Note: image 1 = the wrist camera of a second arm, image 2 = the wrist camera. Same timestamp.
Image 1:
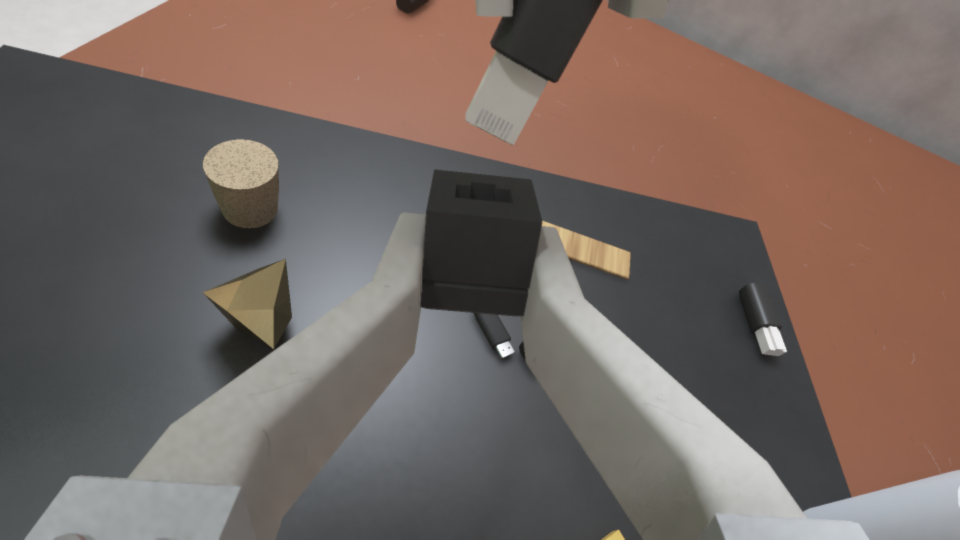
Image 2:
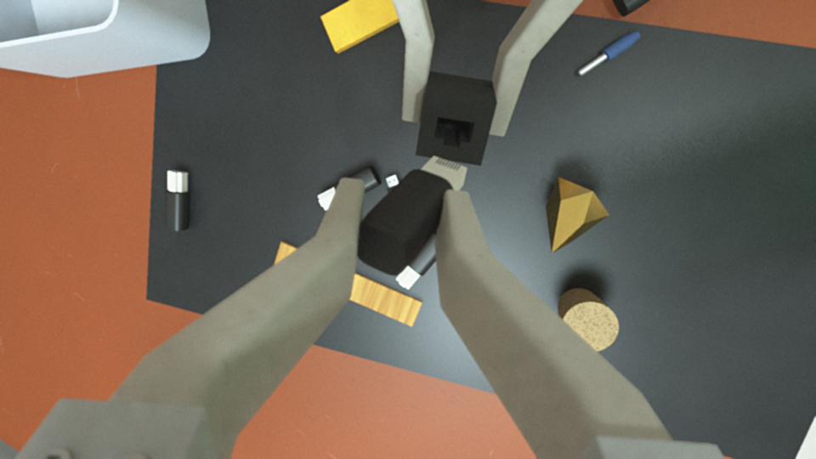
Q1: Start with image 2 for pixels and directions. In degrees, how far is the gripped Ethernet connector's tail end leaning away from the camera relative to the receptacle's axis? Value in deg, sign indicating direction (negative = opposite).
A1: 1

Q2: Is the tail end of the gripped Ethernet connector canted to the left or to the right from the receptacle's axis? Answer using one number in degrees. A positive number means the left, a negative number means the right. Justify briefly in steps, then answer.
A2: Tip at (448, 170)
30 mm back along its center line: (406, 219)
If it were straight, that would be at (446, 222)
The difference has a component of 40.8 px to the left
At about 3.73 px/mm, that's 40.8 / 3.73 = 10.9 mm
Its tail end leans asin(10.9 / 30) = 21° that way, so its tip points to the right
Answer: 21

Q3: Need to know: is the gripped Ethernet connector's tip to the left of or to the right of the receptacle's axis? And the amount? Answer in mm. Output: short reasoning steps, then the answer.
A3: Tip at (448, 170), receptacle at (454, 130)
Gap along the axis ≈ 11.0 mm
Pushed straight in, it lands at (449, 155)
Its miss has a component of 3.9 px to the left
Scale that way ≈ 2.98 px/mm
Offset = 3.9 / 2.98 = 1.3 mm
Answer: 1.3 mm left

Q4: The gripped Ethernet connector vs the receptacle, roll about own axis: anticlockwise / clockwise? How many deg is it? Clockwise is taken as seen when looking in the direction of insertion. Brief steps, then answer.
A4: Across its tip, its midline runs from (432, 164) to (465, 176)
Matched to the receptacle, that would run from (432, 164) to (465, 176)
So it's rolled about 0°
Answer: 0°

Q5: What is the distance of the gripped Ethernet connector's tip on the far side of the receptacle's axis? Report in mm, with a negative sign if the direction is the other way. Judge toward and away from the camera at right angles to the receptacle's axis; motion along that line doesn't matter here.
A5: 9.0

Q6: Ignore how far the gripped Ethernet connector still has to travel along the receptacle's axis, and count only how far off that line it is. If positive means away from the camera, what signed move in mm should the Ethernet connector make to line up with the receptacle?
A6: -9.0 mm

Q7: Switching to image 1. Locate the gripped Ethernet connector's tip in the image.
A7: (488, 130)

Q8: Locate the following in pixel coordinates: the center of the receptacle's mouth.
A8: (483, 193)

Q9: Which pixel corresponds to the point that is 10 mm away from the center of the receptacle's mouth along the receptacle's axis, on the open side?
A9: (489, 148)

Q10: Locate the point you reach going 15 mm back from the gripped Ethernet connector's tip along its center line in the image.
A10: (522, 64)

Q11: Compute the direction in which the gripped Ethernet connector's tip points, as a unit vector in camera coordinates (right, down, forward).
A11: [-0.46, 0.79, 0.40]

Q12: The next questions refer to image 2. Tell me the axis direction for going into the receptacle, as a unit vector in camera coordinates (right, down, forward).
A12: [0.10, -0.58, 0.81]

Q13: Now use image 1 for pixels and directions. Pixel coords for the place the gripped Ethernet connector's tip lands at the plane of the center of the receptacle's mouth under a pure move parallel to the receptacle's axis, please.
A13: (482, 177)
